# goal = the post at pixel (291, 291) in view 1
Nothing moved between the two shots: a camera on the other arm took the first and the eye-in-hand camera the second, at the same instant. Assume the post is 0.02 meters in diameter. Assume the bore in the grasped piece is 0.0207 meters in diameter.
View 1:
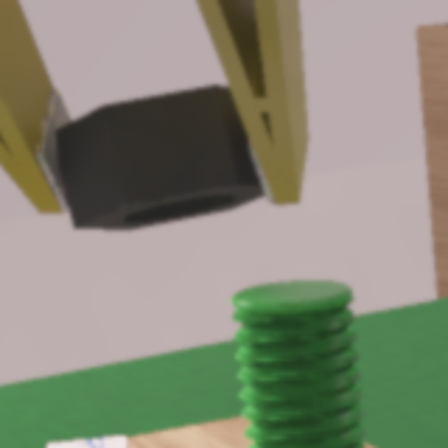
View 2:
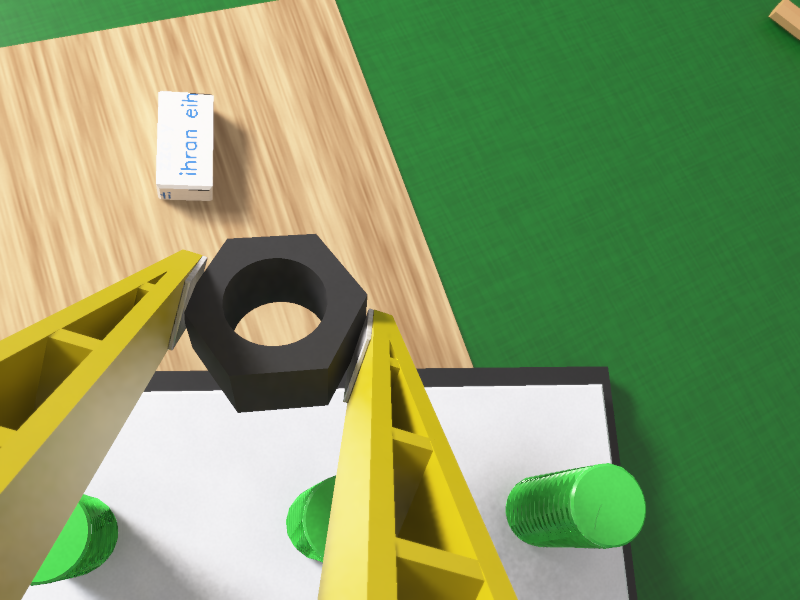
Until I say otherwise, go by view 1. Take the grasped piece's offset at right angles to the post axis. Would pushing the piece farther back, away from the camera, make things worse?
Yes
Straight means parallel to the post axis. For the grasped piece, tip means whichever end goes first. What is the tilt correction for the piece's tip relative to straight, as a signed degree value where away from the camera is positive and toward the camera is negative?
+16°
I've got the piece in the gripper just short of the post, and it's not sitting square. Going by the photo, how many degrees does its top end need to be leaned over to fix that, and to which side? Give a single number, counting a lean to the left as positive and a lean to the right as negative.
-7°
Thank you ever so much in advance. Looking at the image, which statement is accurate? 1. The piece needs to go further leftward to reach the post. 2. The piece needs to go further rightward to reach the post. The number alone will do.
2
